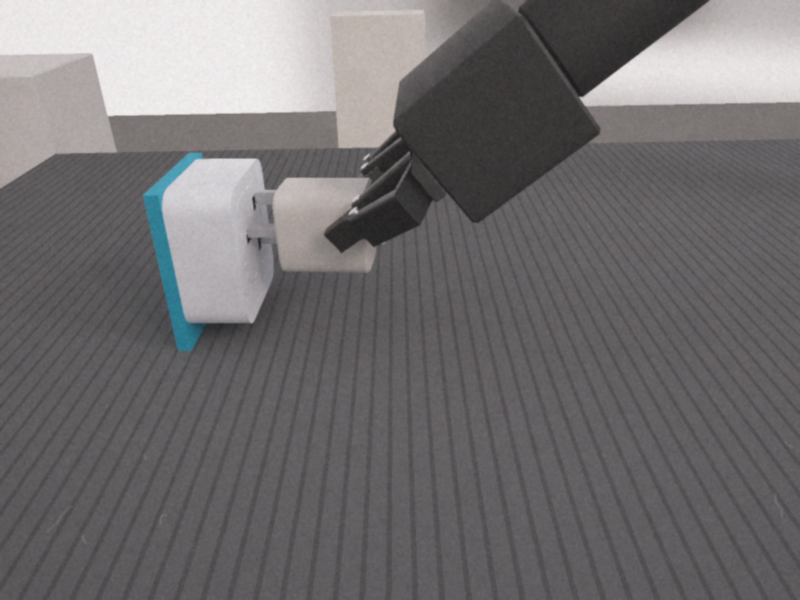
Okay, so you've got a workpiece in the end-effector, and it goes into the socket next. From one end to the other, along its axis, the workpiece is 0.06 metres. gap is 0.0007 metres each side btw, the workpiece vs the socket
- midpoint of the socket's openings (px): (252, 230)
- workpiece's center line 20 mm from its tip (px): (292, 224)
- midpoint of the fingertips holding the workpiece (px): (338, 223)
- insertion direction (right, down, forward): [-1.00, 0.00, 0.03]
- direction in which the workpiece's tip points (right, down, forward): [-0.99, -0.02, 0.10]
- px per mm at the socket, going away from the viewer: 0.5
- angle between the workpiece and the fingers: 39°
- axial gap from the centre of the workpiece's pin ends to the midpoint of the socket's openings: 0.001 m
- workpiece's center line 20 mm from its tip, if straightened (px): (292, 224)
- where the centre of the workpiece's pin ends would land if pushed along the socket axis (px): (251, 224)

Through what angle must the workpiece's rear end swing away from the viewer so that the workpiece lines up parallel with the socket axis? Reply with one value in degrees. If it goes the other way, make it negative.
4

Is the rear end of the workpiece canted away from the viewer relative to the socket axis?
no

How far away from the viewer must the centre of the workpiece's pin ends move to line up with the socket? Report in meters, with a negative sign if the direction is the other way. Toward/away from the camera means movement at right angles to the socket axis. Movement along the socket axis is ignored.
0.001
